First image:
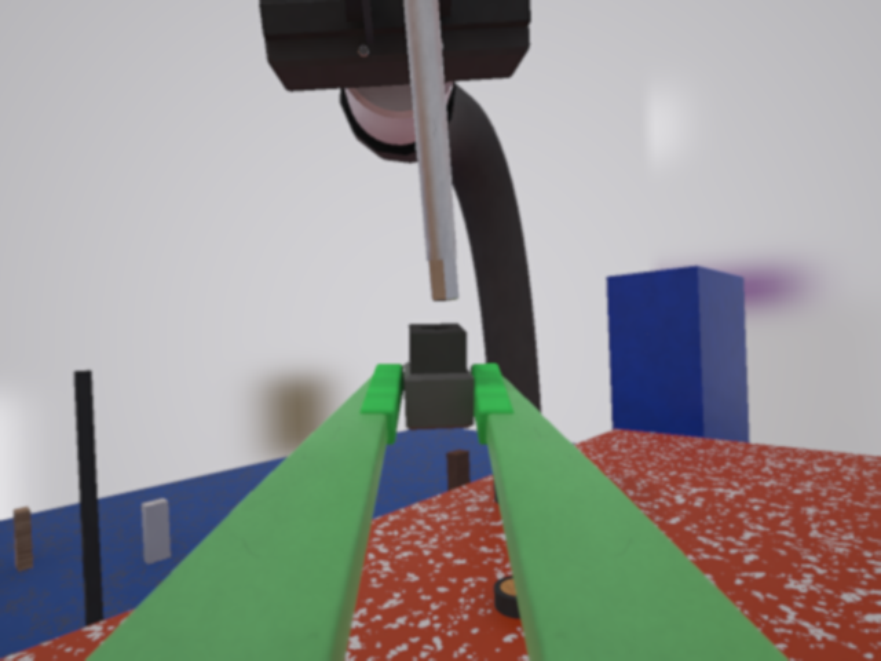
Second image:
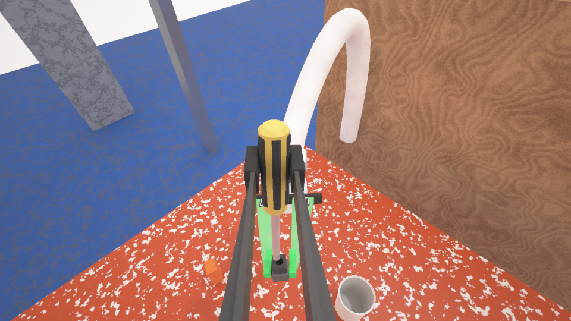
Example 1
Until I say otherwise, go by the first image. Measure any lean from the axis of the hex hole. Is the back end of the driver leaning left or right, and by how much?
Left, 4°

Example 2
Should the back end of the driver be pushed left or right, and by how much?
Right, 4°

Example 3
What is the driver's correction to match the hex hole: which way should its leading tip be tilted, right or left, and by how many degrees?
Left, 4 degrees

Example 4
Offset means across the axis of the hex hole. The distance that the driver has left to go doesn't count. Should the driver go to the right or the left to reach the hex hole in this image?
The left
